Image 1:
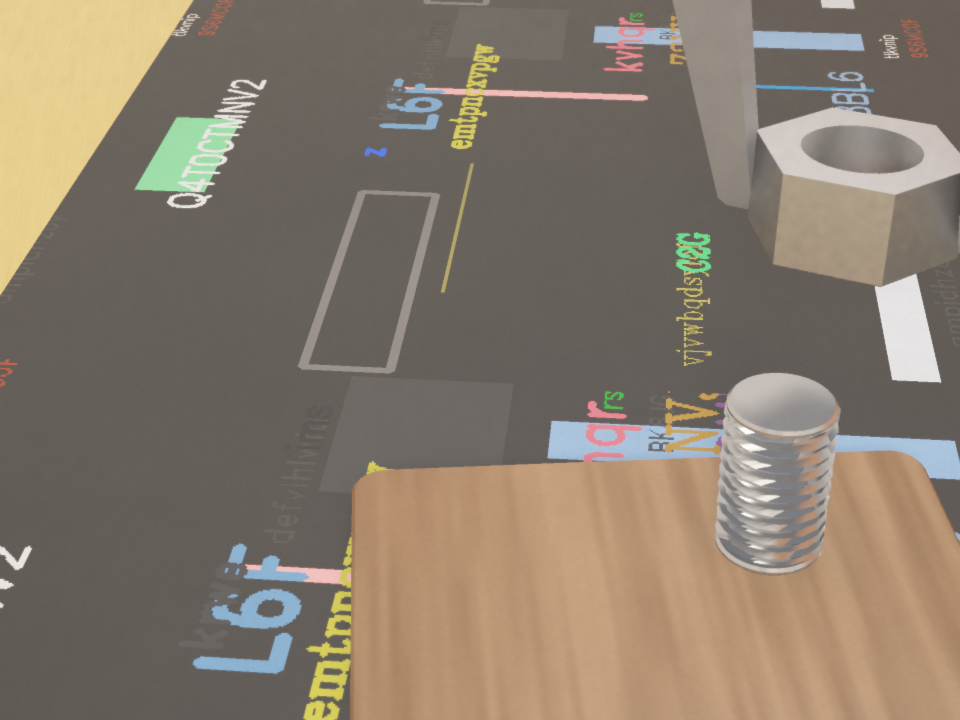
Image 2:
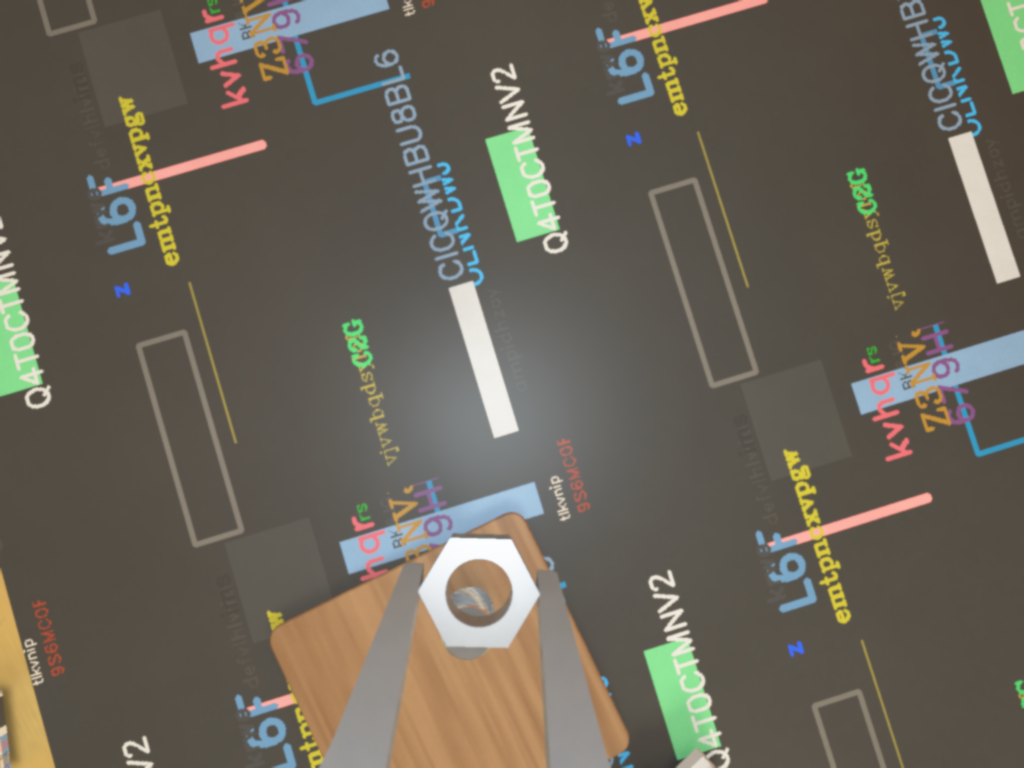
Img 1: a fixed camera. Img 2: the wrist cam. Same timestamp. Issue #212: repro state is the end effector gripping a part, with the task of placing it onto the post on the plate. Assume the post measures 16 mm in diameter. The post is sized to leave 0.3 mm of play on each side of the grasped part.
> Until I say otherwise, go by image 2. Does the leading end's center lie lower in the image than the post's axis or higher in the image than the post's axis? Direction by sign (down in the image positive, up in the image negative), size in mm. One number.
-17

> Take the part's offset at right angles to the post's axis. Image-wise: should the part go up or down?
Down

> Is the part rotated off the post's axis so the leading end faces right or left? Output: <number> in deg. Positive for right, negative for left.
-0.2

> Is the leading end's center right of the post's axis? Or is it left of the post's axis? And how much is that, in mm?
right, 4 mm

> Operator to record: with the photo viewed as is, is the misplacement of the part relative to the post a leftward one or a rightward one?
Rightward

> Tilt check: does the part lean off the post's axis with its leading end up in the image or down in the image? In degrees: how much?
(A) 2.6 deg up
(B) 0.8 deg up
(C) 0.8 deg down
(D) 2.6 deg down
D

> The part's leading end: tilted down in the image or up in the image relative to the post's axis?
down

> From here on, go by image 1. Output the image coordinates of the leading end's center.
[849, 239]

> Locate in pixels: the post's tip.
[782, 401]

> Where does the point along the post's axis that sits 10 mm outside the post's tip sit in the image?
[789, 339]

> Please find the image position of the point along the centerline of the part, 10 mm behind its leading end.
[858, 173]

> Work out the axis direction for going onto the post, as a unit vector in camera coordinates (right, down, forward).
[0.01, 0.84, 0.54]

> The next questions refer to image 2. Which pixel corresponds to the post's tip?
[467, 632]

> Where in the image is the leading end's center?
[479, 583]

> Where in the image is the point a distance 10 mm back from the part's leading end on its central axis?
[479, 590]

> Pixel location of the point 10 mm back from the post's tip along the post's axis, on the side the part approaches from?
[466, 642]

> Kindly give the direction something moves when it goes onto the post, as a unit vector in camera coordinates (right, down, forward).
[-0.02, 0.05, 1.00]

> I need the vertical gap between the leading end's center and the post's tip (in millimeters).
17 mm

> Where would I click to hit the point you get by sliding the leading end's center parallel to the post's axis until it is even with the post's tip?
[480, 570]

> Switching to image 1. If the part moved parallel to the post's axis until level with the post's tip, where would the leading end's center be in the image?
[836, 344]

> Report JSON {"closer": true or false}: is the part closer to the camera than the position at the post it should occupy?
{"closer": false}
